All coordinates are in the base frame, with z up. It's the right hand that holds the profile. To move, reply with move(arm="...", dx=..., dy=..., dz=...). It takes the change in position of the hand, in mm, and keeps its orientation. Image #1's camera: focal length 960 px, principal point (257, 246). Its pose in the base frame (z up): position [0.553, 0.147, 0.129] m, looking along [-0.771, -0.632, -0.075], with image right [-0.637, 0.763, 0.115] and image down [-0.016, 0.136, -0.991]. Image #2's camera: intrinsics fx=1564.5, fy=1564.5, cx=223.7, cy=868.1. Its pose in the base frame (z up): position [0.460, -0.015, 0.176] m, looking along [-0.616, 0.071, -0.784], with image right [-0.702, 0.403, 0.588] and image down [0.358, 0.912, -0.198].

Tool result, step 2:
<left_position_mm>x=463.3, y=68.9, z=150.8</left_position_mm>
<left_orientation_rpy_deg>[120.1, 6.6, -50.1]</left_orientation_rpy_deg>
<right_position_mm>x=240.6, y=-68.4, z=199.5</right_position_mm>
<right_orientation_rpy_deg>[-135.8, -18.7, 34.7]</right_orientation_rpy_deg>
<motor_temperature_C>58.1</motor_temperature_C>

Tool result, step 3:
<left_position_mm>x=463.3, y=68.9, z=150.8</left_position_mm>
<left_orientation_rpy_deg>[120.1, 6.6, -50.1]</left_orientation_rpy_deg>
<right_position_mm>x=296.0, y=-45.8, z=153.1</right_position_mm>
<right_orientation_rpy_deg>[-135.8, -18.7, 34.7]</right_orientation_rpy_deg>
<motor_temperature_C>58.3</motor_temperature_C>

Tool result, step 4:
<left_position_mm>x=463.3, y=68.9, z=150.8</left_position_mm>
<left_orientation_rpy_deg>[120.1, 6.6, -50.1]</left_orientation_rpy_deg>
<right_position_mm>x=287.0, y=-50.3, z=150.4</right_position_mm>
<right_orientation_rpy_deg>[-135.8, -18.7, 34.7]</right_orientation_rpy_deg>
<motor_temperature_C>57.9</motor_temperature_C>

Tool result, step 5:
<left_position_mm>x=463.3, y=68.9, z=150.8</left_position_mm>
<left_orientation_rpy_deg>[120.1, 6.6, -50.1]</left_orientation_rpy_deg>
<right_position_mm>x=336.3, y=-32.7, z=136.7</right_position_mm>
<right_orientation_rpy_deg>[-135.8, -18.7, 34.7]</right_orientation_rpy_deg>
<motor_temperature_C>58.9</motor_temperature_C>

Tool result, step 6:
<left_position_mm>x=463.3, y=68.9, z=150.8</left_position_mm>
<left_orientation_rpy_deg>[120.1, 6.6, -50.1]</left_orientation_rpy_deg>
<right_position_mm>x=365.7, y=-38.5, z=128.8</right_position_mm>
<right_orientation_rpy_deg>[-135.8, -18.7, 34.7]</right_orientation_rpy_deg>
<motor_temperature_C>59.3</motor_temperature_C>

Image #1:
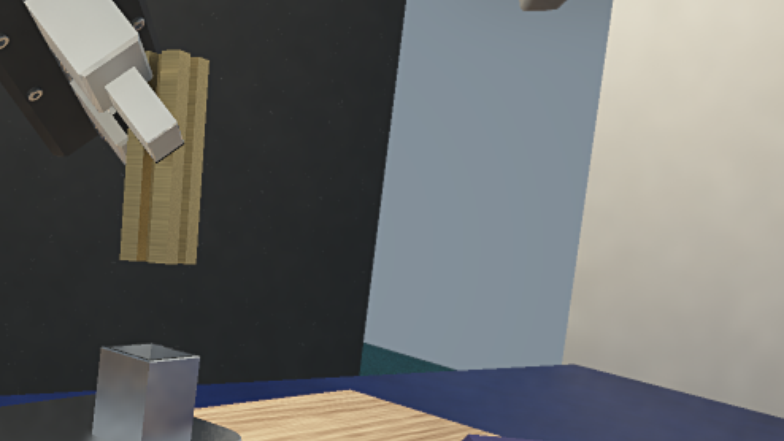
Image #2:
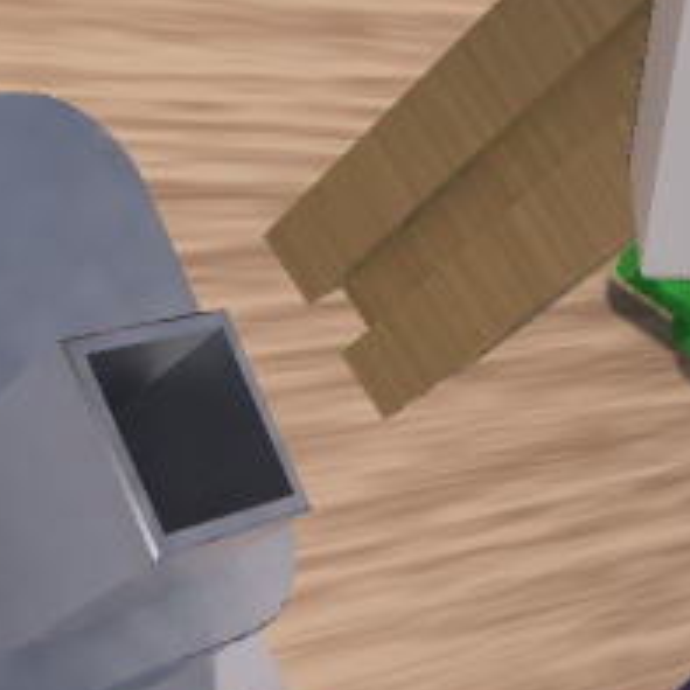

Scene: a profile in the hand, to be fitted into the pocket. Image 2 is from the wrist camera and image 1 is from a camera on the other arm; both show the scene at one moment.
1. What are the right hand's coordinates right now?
x=365.7, y=-38.5, z=128.8
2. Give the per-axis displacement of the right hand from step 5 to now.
x=29.4, y=-5.8, z=-7.9
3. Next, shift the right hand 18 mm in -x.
move(arm="right", dx=-18.0, dy=0.0, dz=0.0)
